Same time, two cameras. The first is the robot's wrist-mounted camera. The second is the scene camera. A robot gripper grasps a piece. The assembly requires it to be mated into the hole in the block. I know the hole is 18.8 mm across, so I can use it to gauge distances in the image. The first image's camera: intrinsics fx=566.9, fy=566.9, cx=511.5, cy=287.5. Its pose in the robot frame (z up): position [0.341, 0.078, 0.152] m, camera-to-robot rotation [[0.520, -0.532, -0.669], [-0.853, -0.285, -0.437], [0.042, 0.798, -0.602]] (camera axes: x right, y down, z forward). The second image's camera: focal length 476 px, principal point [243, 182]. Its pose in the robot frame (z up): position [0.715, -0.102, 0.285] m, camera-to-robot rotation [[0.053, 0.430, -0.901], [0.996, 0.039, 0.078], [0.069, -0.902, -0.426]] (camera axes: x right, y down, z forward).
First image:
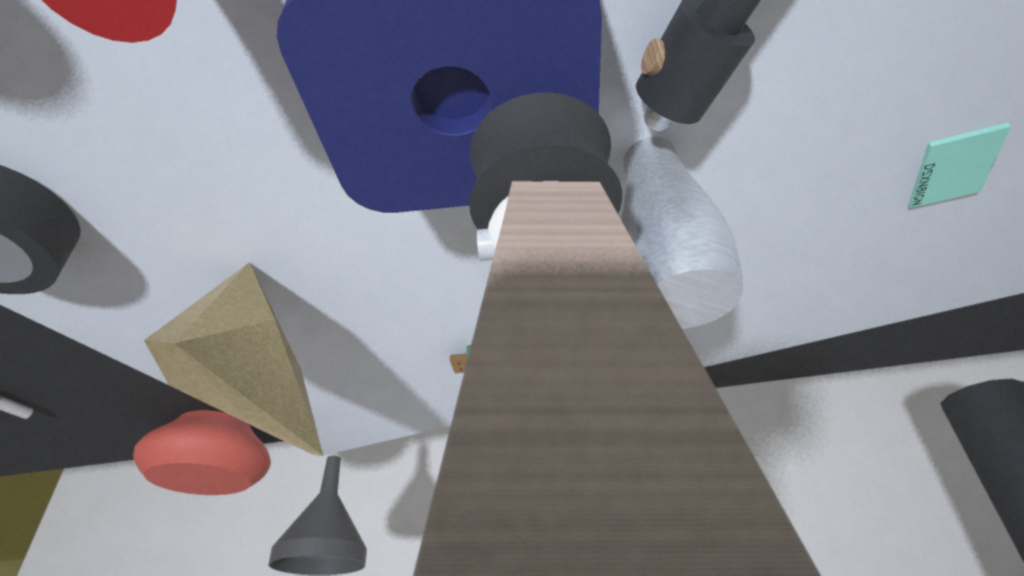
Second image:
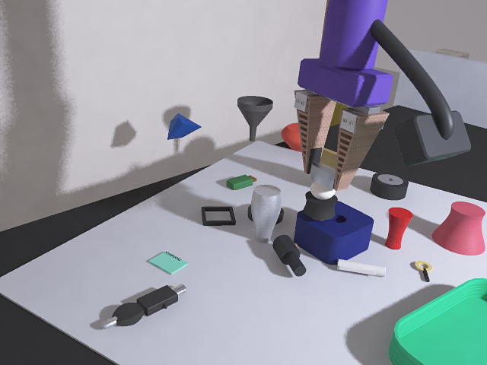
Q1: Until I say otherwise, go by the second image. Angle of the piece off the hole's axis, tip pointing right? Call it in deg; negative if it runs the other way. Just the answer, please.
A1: 0

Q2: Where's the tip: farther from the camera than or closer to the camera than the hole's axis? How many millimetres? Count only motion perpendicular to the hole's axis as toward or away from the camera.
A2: closer, 9.7 mm

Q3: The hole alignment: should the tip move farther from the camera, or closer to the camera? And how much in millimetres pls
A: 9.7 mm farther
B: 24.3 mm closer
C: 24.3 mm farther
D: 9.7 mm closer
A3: A

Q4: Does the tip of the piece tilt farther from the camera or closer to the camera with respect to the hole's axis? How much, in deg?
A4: 0°
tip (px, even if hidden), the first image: [538, 137]
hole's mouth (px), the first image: [451, 102]
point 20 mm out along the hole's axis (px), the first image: [449, 157]
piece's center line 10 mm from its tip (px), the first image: [541, 163]
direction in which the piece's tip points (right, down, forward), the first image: [-0.04, -0.80, 0.60]
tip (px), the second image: [318, 217]
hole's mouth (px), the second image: [337, 218]
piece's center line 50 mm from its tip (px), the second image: [325, 175]
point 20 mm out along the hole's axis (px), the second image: [340, 202]
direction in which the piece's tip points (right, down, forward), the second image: [-0.07, 0.90, 0.42]
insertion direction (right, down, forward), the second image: [-0.07, 0.90, 0.43]
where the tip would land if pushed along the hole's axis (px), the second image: [317, 219]
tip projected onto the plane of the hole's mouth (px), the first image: [538, 131]
